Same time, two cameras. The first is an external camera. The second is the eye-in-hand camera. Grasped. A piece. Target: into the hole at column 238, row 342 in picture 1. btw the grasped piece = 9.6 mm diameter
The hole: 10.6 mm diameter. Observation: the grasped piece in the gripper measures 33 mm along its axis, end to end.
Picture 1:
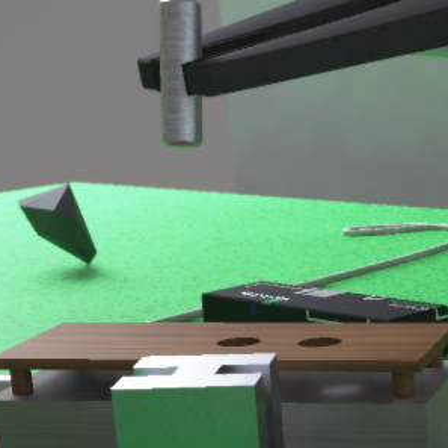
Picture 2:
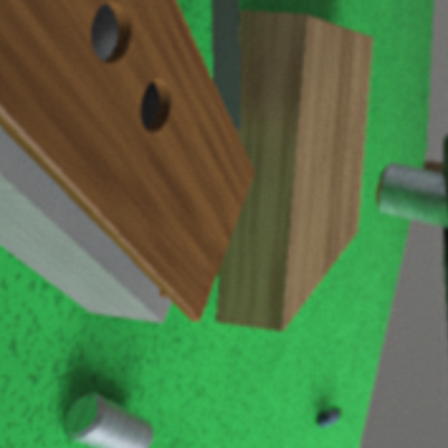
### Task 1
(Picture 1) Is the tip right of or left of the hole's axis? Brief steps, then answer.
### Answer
Tip at (181, 146), hole at (238, 342)
Gap along the axis ≈ 45.3 mm
Pushed straight in, it lands at (200, 336)
Its miss has a component of 37.3 px left
Scale that way ≈ 4.16 px/mm
Offset = 37.3 / 4.16 = 9.0 mm
Final answer: Left
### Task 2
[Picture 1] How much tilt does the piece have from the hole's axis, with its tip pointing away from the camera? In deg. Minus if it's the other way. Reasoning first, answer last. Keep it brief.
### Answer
If it were straight, the piece would be seen about 85° from end-on
It's seen about 93° from end-on
Its back end leans 93 - 85 = 8° away from the camera, so its tip points towards the camera
Final answer: -8
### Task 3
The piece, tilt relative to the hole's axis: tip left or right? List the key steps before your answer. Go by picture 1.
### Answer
Tip at (181, 146)
30 mm back along its center line: (180, 13)
If it were straight, that would be at (168, 12)
The difference has a component of 11.9 px right
At about 4.39 px/mm, that's 11.9 / 4.39 = 2.7 mm
Its back end leans asin(2.7 / 30) = 5° that way, so its tip points left
Final answer: Left
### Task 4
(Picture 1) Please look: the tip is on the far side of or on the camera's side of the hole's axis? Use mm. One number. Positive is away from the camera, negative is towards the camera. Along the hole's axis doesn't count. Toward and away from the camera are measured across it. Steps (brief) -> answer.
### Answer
Picture 1: tip at (181, 146), hole at (238, 342)
Picture 2: tip at (382, 185), hole at (156, 105)
Let g be the gap along the axis, d the offset away from picture 1's camera, and s the offset to the right in picture 1
s ≈ -9.0 mm
In picture 1 it looks 46.2 mm out along the axis: 0.98 g + 0.2 d = 46.2
In picture 2 it looks 11.4 mm across the axis (down is positive): 0.97 d - 0.25 s = 11.4
Solving: g = 45.2 mm, d = 9.4 mm
Final answer: +9.4
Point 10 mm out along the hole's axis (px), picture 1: (234, 300)
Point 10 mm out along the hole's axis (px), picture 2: (204, 110)
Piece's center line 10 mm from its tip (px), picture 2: (431, 197)
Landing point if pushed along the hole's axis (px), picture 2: (165, 162)
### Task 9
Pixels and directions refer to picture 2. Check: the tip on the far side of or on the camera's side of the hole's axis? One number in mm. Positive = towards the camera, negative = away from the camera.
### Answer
-6.9
